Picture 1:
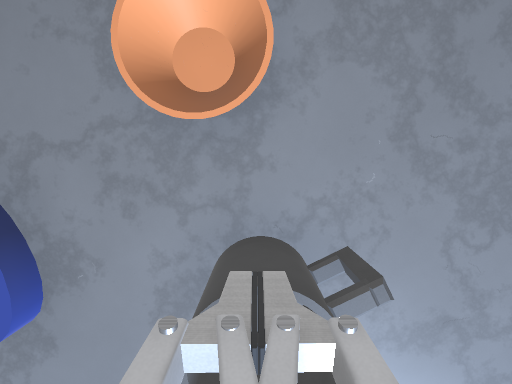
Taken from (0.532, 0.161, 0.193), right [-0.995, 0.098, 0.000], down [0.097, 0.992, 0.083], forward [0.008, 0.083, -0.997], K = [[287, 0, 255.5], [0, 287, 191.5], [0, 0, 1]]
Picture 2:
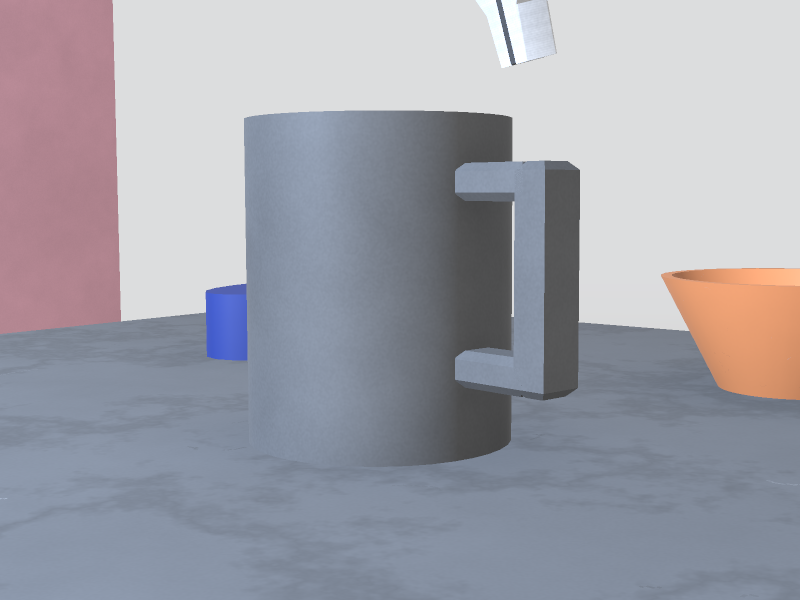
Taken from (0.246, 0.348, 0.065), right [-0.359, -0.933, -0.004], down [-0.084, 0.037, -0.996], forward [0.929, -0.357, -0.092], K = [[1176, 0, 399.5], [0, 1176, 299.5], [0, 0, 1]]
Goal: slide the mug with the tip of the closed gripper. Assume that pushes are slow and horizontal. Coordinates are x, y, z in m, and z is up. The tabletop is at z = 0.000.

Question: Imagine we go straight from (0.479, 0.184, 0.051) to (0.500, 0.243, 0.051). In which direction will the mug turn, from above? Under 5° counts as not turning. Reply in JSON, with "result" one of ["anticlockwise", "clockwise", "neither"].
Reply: {"result": "clockwise"}
